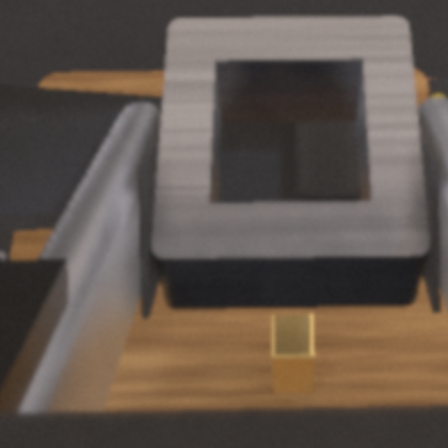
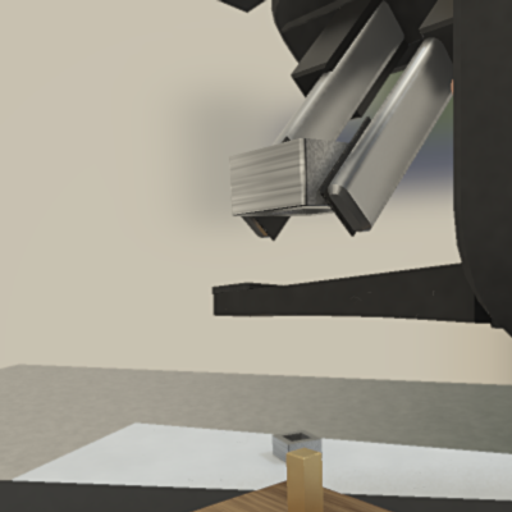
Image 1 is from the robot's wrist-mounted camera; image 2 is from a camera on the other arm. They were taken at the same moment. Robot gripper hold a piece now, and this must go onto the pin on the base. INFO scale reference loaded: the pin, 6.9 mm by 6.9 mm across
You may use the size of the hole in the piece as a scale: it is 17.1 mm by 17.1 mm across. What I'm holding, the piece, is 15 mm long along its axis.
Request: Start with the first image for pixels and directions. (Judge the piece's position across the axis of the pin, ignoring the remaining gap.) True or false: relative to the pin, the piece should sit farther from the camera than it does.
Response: True

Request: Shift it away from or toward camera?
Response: Away
